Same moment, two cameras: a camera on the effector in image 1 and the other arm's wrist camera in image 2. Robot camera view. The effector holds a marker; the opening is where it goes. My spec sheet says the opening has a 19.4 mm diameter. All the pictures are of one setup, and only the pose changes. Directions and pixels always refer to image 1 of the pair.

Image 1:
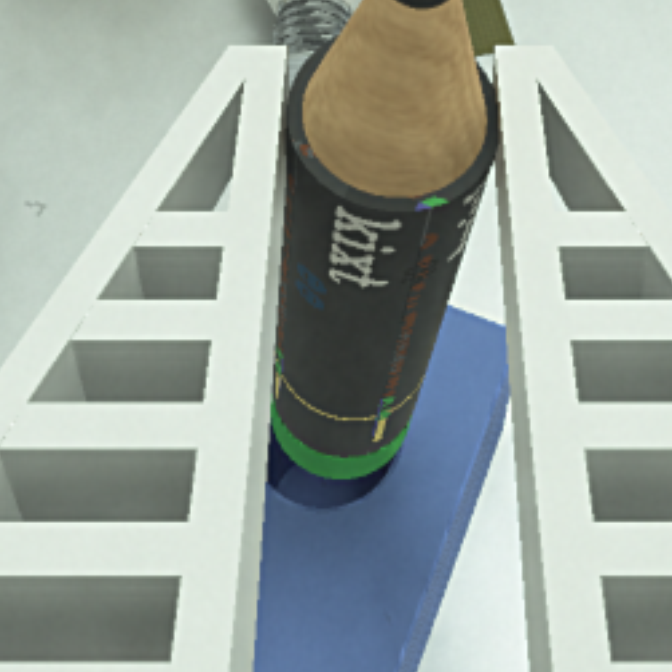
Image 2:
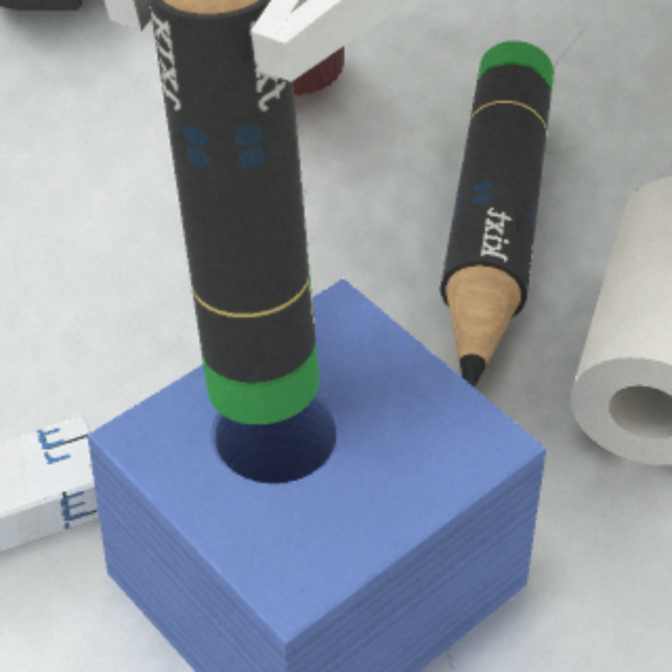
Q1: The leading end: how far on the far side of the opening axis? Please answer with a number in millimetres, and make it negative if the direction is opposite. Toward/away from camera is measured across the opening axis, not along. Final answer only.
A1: -0.8
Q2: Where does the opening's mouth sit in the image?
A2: (324, 430)
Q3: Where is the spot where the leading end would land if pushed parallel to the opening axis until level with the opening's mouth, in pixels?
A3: (342, 434)
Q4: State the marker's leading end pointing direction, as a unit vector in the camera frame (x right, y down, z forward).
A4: [-0.09, 0.58, 0.81]
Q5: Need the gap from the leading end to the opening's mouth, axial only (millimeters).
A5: 9.0 mm

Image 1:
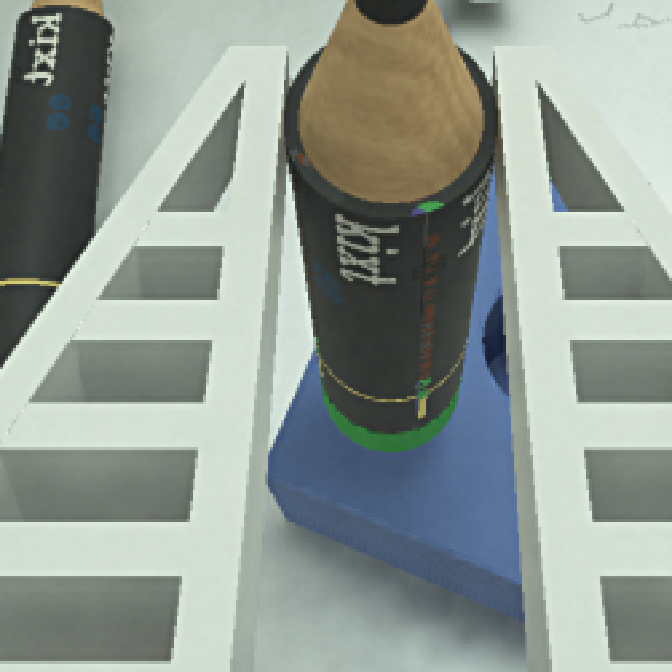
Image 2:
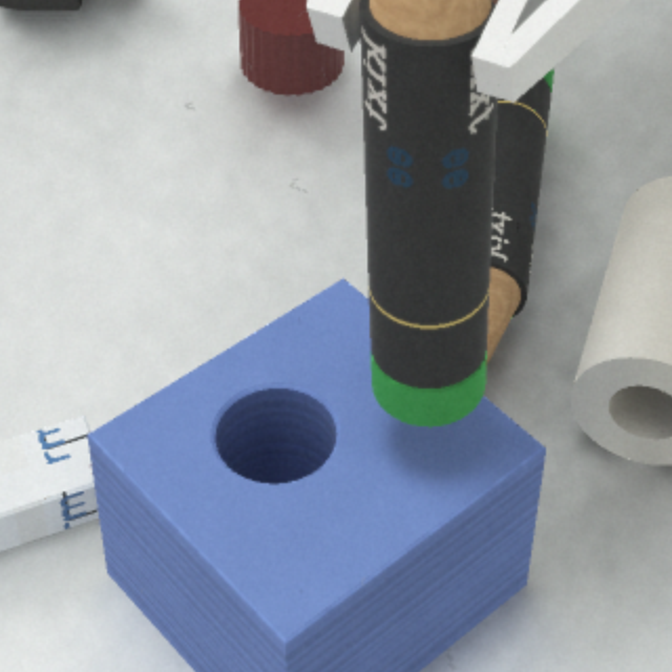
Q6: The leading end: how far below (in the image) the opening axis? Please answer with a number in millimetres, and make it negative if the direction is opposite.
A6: 9.1
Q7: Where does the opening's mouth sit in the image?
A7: (552, 341)
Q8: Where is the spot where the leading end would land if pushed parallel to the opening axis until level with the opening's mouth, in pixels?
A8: (393, 408)
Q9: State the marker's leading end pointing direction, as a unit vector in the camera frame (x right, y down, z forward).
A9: [0.00, 0.54, 0.84]
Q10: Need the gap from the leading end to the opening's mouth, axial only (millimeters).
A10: 13.8 mm

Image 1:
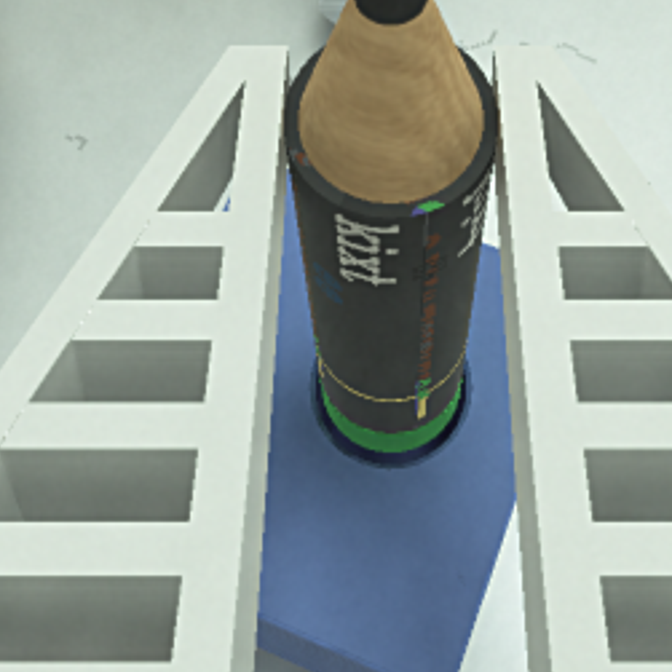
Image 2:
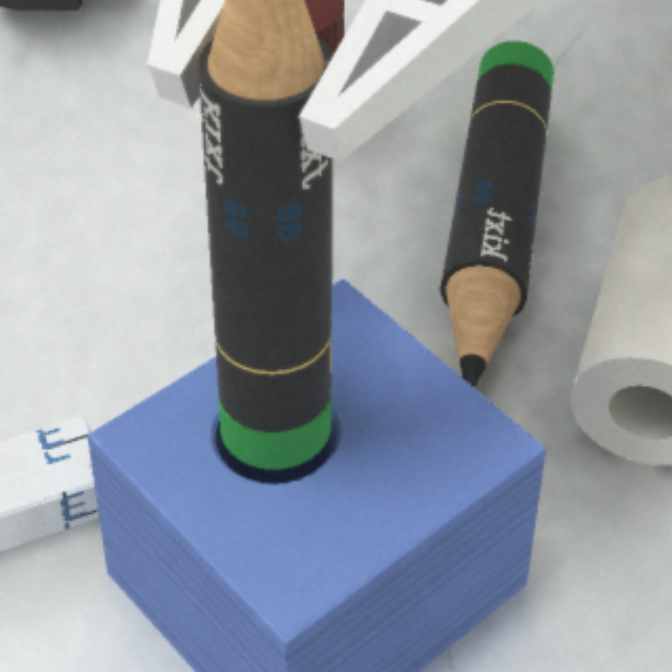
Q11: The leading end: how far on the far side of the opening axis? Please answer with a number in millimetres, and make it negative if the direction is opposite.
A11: 0.0
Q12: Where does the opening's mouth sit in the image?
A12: (390, 385)
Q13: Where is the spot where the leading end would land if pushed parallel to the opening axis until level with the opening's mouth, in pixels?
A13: (390, 385)
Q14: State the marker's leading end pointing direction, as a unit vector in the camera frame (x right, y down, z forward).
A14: [0.00, 0.54, 0.84]
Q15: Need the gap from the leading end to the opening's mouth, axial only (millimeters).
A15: 0.8 mm

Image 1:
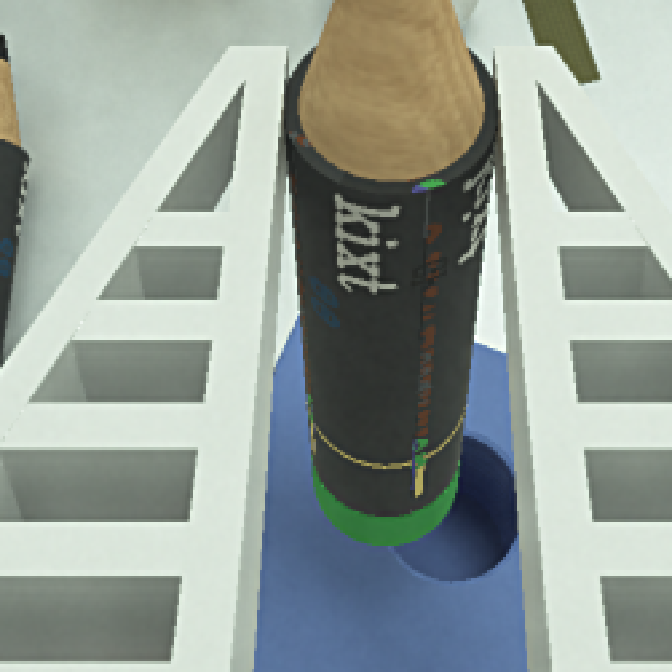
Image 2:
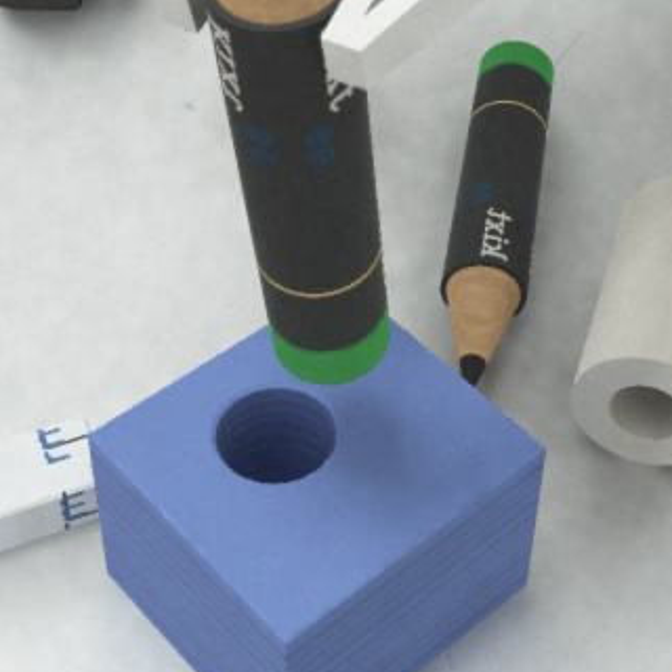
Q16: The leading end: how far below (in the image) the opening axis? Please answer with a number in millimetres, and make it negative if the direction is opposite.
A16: 1.9
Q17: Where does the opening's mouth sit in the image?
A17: (451, 504)
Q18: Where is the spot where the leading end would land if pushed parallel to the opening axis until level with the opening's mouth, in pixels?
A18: (386, 518)
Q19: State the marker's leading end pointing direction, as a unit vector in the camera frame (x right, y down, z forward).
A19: [-0.01, 0.68, 0.73]
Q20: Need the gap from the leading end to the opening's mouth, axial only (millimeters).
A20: 24.8 mm

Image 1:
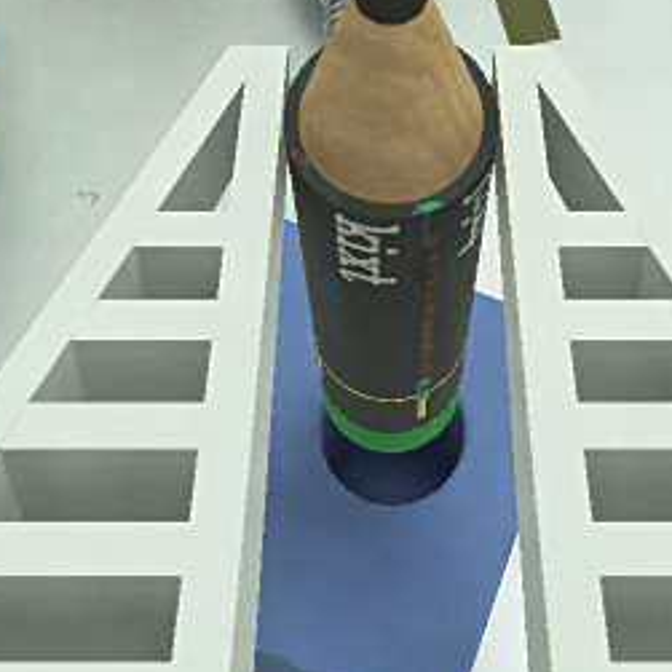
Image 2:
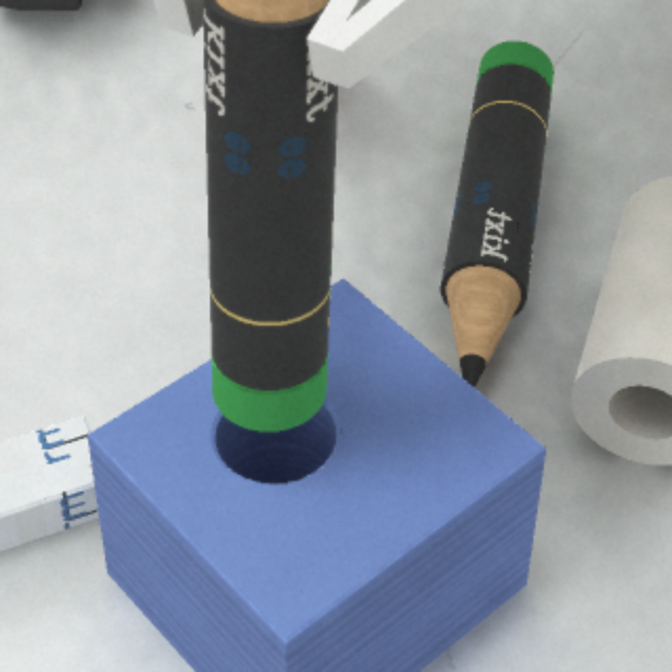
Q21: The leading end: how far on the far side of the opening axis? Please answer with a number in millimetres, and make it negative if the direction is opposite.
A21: 2.1
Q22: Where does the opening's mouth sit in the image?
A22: (392, 429)
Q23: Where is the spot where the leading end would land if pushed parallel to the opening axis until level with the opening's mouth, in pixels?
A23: (390, 413)
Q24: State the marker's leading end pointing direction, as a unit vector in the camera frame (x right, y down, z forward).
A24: [0.00, 0.54, 0.84]
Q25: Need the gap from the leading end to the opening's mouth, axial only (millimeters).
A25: 11.9 mm
